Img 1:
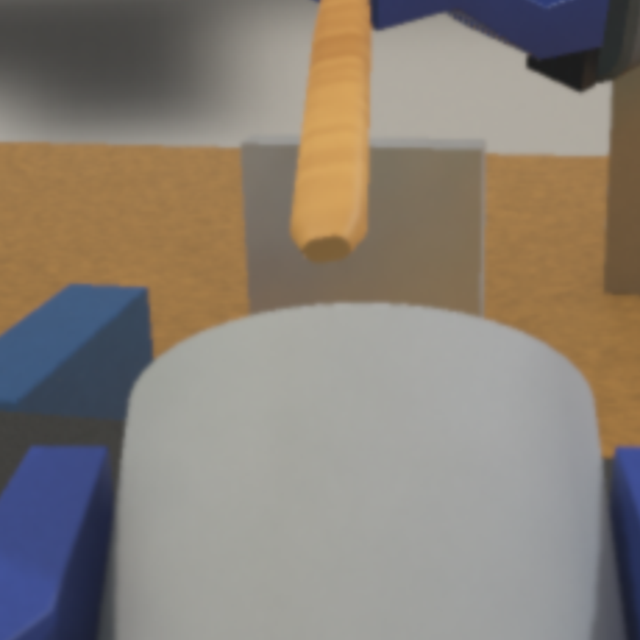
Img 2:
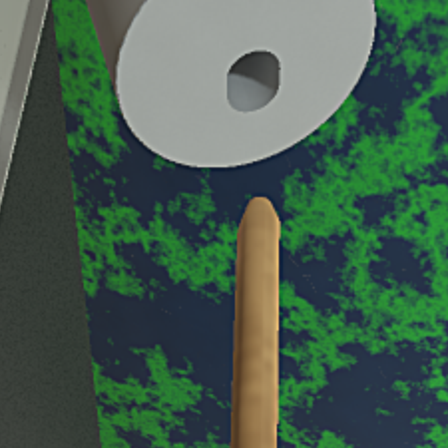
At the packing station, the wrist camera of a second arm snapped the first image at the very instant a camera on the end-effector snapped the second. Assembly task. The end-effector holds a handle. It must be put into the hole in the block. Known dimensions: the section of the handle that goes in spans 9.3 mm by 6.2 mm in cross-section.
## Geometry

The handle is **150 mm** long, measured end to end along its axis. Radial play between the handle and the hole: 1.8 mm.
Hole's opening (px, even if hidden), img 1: (327, 419)
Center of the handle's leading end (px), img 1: (326, 249)
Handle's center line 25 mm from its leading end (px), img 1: (334, 138)
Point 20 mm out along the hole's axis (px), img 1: (331, 253)
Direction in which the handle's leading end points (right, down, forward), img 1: [-0.02, 0.58, -0.81]
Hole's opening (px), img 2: (253, 82)
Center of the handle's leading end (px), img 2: (258, 208)
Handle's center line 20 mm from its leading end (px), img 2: (256, 312)
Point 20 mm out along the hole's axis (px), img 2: (288, 171)
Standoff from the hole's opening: 25.3 mm
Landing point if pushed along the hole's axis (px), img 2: (215, 94)
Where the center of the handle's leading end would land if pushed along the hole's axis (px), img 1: (322, 449)
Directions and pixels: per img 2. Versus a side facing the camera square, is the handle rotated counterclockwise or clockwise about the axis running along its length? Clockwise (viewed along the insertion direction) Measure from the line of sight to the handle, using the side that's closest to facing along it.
Clockwise
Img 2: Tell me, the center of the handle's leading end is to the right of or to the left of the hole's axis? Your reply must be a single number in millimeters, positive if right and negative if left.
-6.8
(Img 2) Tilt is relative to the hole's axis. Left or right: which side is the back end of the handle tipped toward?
Left
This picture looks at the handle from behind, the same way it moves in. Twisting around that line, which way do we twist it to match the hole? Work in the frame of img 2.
Counterclockwise.
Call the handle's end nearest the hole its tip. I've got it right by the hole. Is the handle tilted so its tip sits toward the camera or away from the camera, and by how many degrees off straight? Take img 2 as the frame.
Tip away from the camera, 6°
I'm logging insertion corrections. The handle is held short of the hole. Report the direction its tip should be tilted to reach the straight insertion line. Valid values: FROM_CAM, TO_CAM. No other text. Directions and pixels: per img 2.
TO_CAM
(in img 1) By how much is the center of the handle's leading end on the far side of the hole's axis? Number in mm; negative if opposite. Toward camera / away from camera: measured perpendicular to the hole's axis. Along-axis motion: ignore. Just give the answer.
6.9
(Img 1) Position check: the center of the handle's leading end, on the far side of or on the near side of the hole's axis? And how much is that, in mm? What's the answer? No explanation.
6.9 mm to the far side
